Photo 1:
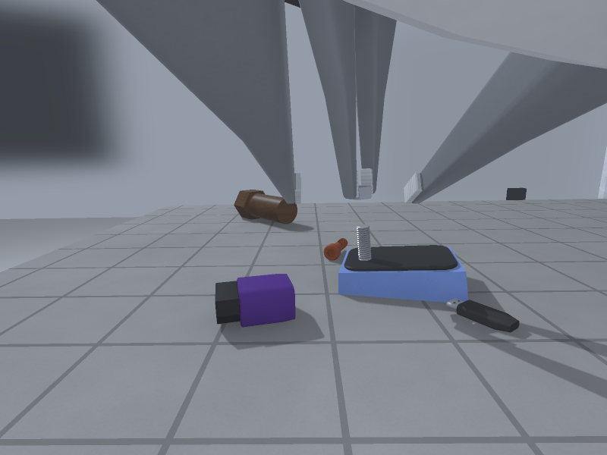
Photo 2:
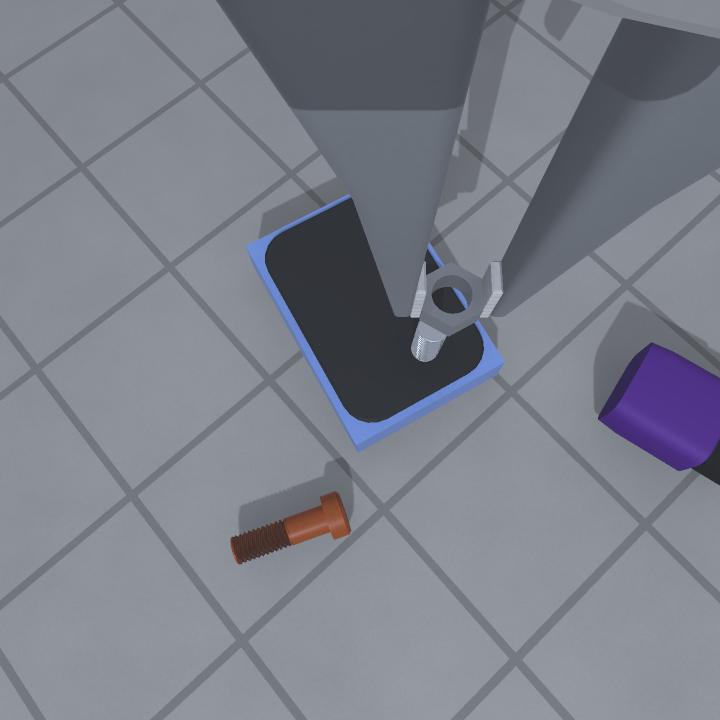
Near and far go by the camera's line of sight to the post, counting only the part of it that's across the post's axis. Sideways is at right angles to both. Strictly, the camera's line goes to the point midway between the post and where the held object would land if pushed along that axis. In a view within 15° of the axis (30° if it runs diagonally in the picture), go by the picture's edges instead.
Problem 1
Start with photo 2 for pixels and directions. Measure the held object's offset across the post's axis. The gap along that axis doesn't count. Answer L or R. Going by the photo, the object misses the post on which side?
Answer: R
